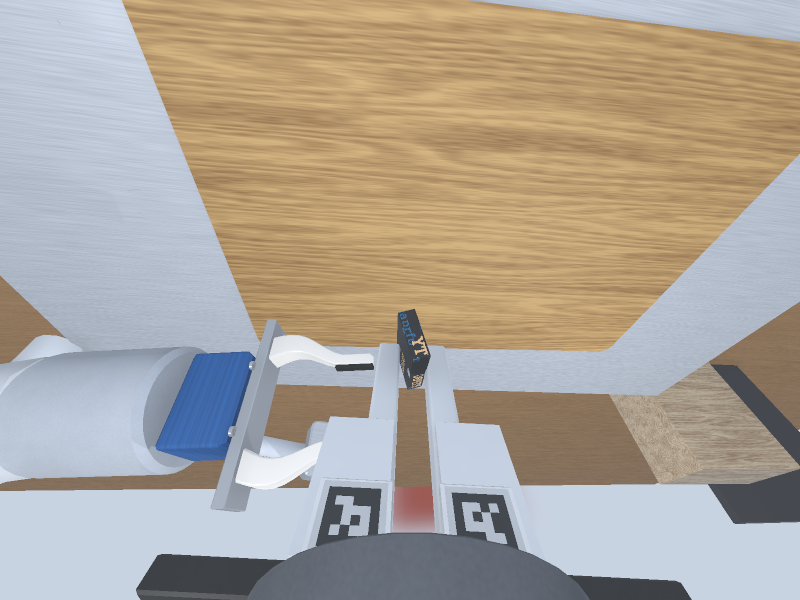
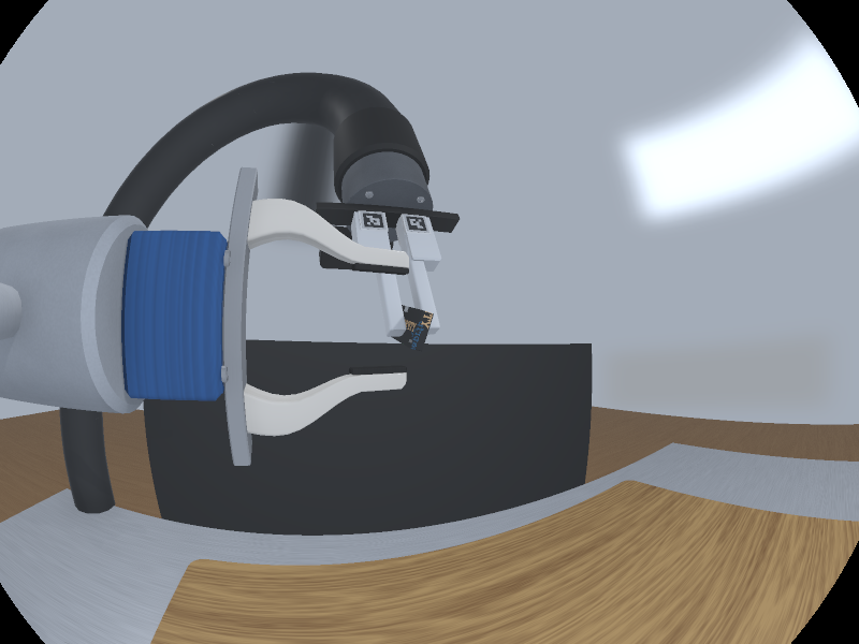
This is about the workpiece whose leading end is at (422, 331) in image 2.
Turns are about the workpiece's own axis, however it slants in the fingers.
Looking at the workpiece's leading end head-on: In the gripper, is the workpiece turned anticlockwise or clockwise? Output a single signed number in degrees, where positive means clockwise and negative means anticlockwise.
18
